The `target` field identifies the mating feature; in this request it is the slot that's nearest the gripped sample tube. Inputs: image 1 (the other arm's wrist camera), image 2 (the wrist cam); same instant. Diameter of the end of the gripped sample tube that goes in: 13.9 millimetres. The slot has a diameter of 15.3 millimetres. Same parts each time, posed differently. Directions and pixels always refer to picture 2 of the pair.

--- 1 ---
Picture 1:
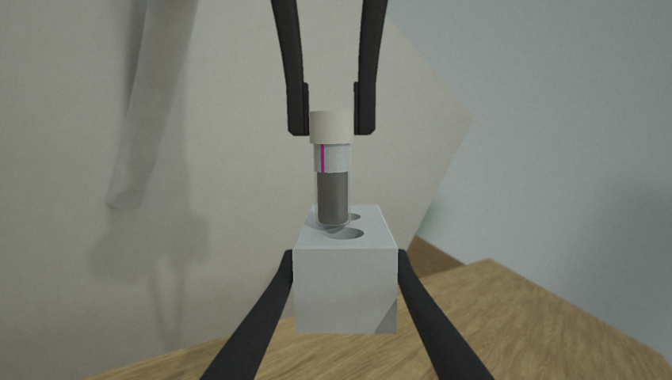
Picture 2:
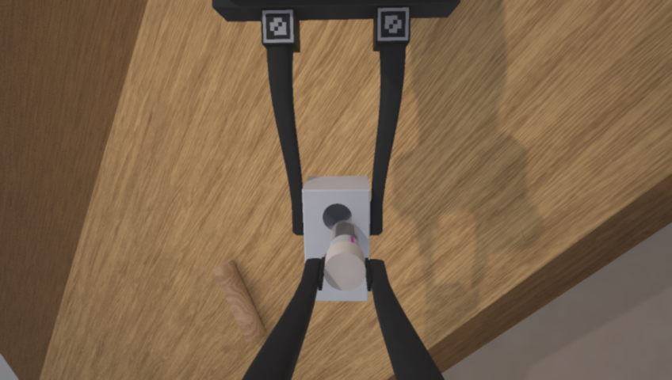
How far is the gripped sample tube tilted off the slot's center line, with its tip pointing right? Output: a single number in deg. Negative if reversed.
0
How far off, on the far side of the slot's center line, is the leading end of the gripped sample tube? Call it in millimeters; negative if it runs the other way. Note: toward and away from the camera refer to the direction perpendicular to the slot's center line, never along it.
7.0
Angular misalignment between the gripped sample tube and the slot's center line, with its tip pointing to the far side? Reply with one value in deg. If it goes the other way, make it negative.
1
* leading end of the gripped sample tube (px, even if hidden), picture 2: (345,231)
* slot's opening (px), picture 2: (337,217)
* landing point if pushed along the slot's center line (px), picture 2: (345,230)
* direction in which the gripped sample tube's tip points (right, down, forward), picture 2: [0.03, -0.25, 0.97]

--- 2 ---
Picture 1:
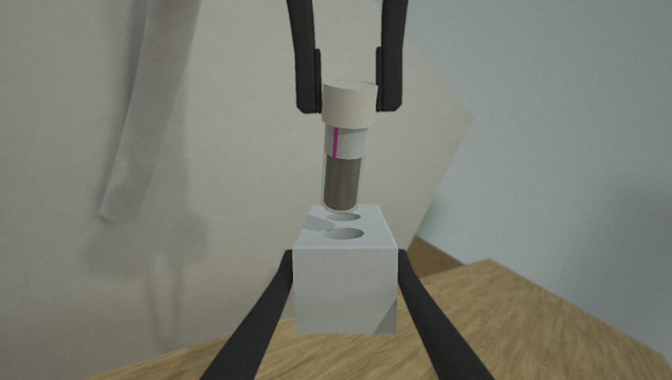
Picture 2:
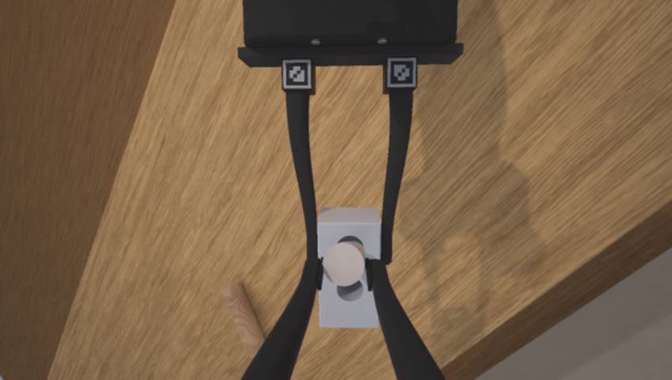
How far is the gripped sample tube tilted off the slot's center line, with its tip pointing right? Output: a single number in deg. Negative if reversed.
5
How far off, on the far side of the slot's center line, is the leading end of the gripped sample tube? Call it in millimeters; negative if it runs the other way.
-1.5
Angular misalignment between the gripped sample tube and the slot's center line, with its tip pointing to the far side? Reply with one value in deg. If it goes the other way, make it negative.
18
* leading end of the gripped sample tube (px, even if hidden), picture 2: (352,254)
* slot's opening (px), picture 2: (350,248)
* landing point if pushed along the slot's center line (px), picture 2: (352,246)
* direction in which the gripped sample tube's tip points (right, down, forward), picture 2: [0.13, 0.09, 0.99]

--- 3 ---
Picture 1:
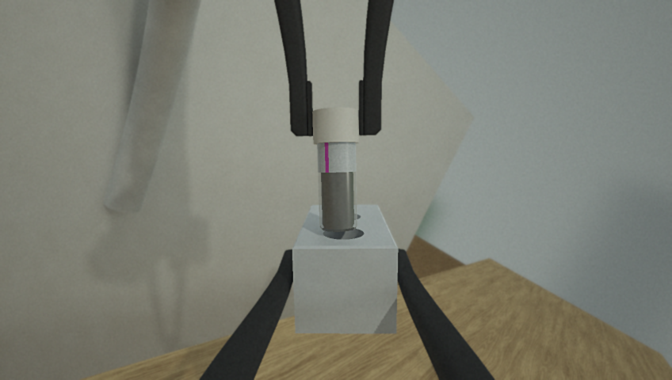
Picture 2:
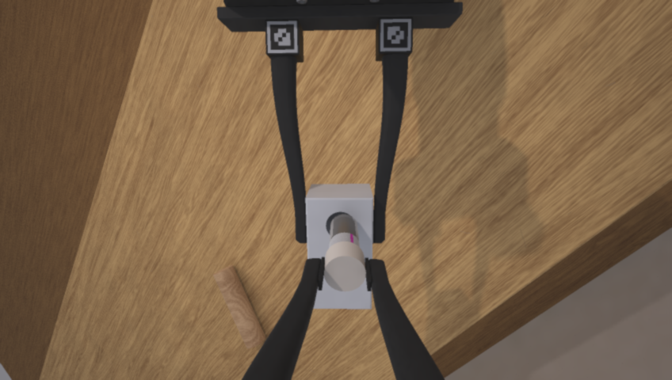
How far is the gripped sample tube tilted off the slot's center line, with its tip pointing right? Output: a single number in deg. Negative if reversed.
-1
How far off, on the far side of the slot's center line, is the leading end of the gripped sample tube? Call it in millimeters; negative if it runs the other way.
-0.9
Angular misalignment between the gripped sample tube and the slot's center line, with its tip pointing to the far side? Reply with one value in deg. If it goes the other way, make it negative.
-6
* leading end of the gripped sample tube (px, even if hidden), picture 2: (344,225)
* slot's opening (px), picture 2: (340,225)
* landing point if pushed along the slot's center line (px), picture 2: (344,224)
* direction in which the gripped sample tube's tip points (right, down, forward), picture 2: [0.01, -0.35, 0.94]

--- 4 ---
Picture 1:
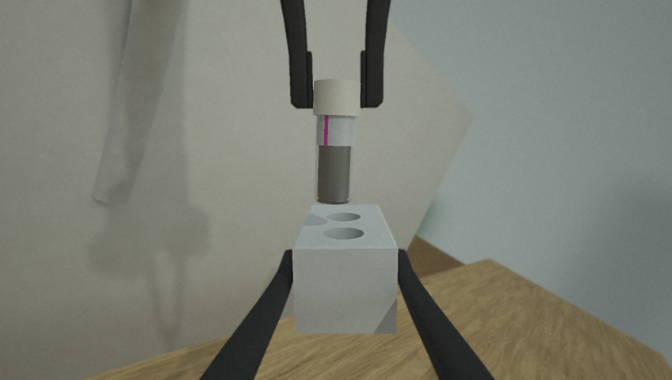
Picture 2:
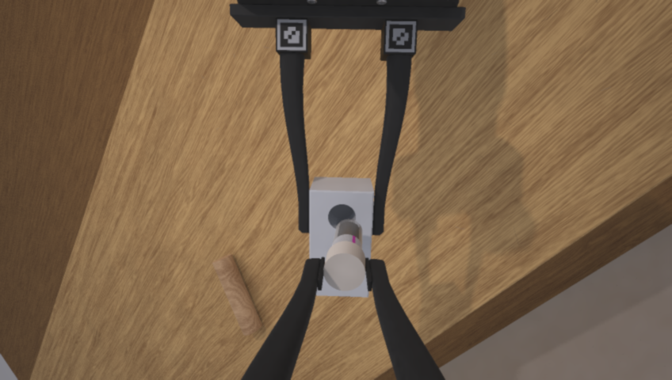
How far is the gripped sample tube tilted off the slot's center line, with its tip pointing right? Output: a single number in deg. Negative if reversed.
3
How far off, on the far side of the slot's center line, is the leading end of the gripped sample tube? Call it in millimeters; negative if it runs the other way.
3.1
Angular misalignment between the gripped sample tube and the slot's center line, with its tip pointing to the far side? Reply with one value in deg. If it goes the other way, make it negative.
0
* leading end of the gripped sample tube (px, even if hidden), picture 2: (349,230)
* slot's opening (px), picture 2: (341,217)
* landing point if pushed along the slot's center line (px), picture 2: (348,222)
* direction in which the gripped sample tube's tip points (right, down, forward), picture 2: [0.08, -0.27, 0.96]

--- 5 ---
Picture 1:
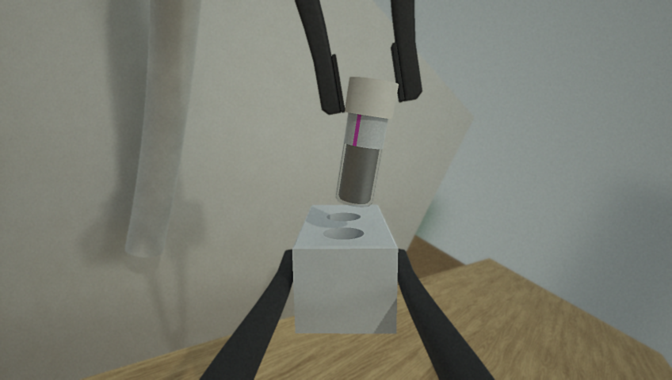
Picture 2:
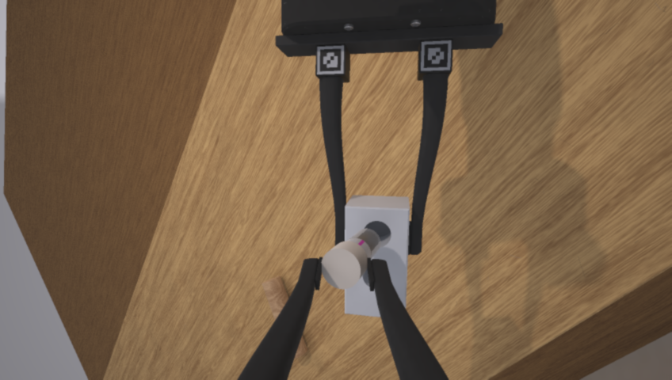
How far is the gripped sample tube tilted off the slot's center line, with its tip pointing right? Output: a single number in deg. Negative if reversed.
10
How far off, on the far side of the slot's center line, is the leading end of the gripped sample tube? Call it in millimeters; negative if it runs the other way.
0.9
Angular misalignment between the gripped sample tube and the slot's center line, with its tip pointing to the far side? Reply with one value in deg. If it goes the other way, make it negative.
2
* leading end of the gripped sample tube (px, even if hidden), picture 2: (367,241)
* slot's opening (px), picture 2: (377,234)
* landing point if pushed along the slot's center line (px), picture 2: (369,234)
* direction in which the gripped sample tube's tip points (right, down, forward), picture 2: [0.34, -0.11, 0.93]

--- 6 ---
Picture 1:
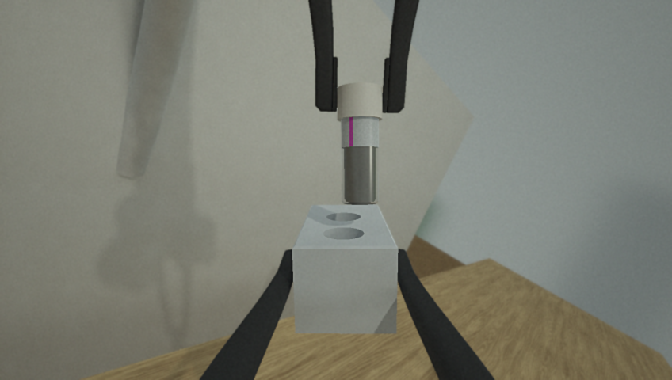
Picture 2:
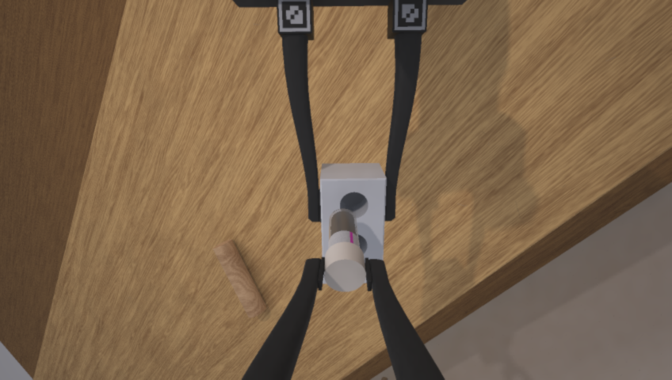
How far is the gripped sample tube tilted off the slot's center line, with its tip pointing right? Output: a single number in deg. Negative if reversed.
1
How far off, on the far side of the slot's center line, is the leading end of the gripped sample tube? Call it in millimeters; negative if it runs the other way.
2.6
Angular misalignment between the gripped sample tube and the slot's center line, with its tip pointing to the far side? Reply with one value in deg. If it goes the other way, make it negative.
-7
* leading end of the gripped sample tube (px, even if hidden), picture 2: (342,219)
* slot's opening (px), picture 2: (354,205)
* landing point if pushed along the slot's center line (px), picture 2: (342,211)
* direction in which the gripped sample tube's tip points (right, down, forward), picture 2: [0.00, -0.45, 0.89]
